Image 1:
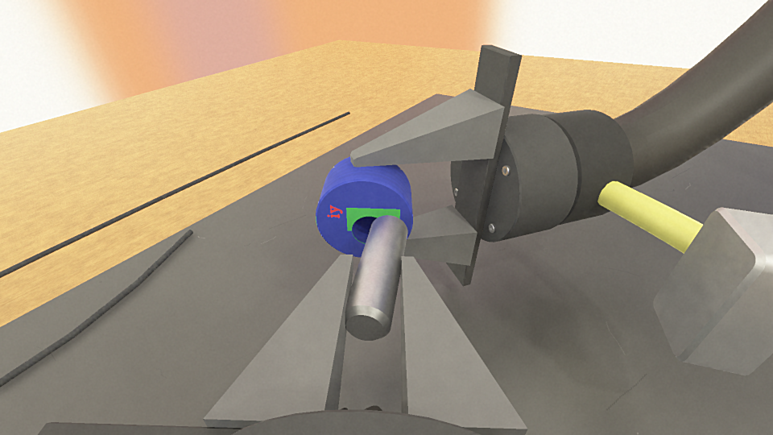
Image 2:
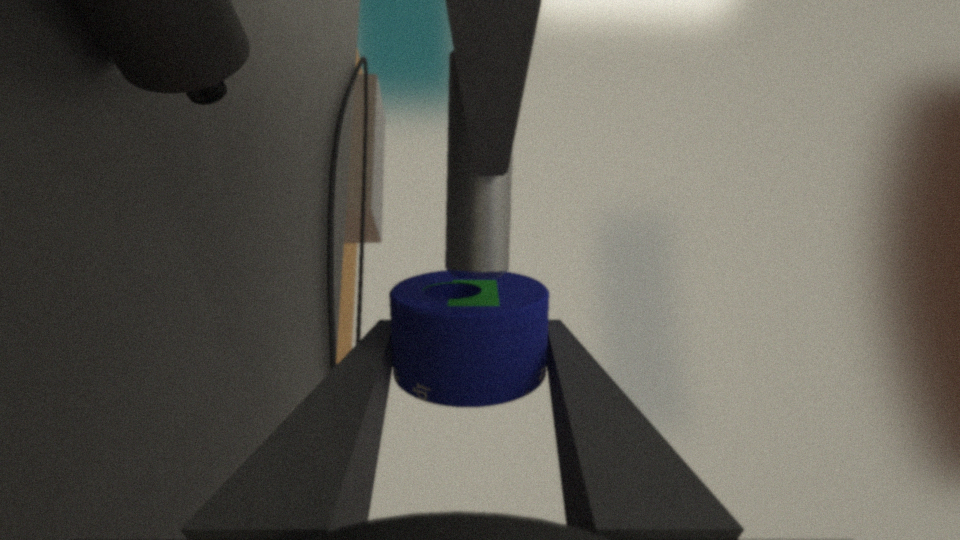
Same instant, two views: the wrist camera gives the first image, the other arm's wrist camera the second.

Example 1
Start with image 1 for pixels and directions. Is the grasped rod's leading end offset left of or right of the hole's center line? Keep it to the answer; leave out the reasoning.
Right
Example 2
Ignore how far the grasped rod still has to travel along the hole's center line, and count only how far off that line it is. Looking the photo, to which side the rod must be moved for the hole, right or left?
Left
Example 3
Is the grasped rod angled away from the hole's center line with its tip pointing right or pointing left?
Right
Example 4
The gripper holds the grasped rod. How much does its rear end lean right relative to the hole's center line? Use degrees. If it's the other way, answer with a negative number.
-8
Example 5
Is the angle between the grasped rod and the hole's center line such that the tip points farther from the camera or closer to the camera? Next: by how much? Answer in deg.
Farther, 1°
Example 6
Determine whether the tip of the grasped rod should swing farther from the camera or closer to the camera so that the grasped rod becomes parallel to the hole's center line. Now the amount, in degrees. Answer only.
Closer, 1°
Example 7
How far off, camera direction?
7.0 mm too close to the camera.
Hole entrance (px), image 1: (369, 230)
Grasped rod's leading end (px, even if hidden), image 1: (389, 228)
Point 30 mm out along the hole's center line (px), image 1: (365, 277)
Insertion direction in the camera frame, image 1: [0.02, -0.58, 0.81]
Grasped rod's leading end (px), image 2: (476, 275)
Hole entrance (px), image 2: (452, 290)
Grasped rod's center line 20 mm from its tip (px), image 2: (478, 194)
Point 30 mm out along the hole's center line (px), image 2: (450, 177)
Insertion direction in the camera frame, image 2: [0.00, 0.97, 0.25]
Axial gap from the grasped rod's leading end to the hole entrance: 6.4 mm
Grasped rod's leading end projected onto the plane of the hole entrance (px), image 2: (476, 300)
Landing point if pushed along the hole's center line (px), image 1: (390, 219)
